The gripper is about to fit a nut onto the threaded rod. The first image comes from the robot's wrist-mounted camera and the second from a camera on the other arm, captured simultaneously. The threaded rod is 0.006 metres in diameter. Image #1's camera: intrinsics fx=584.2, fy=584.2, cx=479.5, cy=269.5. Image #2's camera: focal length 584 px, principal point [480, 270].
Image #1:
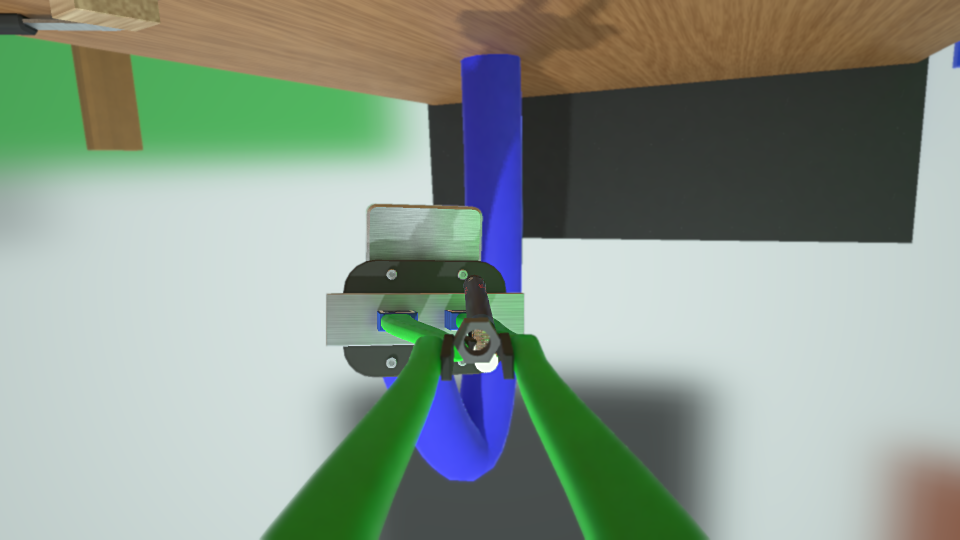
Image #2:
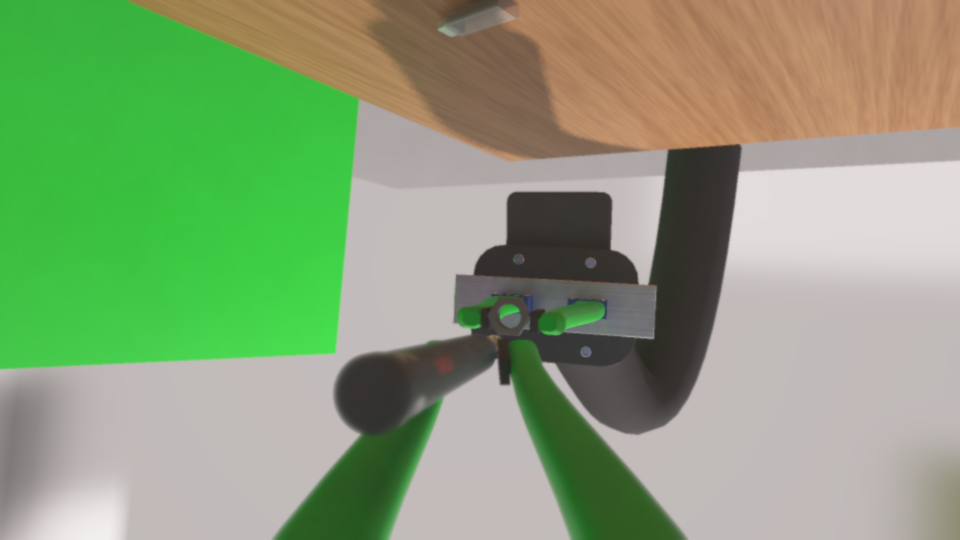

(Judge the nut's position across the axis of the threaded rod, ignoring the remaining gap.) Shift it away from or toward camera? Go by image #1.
Away

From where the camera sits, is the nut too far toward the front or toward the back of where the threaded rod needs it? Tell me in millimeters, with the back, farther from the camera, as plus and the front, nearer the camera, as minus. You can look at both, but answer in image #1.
-8 mm

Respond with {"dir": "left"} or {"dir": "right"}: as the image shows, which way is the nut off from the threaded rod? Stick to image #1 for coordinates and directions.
{"dir": "left"}

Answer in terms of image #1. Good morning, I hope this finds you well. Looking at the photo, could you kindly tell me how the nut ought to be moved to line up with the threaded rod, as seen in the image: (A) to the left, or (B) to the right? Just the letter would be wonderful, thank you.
B
